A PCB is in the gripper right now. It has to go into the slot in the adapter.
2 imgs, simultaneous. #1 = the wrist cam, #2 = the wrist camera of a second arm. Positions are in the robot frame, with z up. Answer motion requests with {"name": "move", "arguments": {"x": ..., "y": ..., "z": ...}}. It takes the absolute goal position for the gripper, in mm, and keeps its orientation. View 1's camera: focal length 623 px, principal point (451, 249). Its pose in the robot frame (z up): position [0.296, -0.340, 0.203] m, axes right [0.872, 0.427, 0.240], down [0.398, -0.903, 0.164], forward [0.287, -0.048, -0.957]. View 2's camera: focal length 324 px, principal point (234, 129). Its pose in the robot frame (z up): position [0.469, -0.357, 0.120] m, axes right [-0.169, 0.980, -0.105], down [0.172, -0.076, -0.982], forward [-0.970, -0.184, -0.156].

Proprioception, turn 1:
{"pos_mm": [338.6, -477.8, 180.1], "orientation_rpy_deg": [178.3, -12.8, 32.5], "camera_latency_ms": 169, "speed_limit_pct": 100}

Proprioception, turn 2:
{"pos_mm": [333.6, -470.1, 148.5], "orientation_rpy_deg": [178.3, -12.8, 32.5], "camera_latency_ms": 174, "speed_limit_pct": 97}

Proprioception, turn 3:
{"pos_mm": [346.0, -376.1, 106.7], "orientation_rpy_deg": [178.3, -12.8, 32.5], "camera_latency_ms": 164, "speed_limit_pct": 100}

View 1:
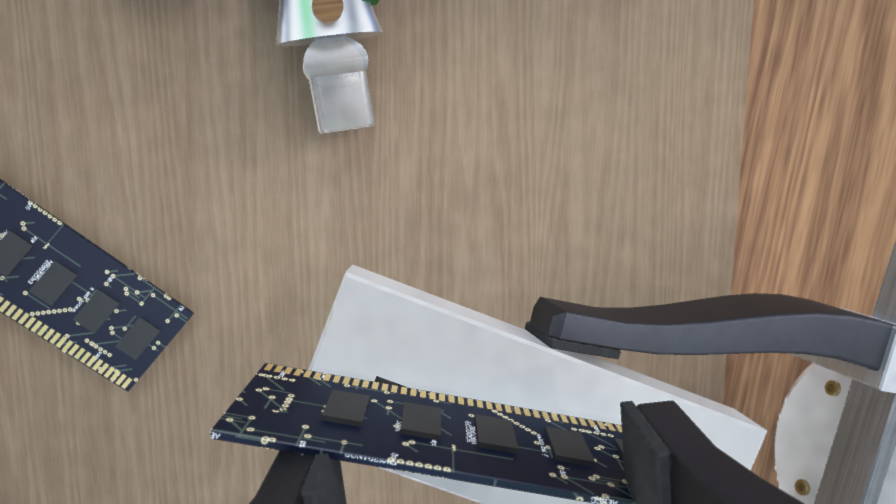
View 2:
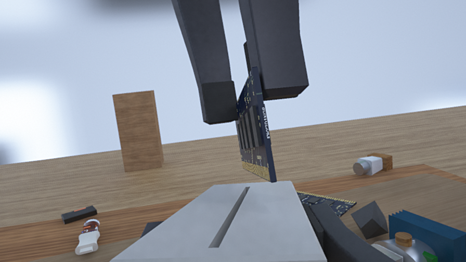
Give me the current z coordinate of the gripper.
106.7
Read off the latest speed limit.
100%
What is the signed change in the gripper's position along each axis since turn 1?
[7.4, 101.7, -73.4]
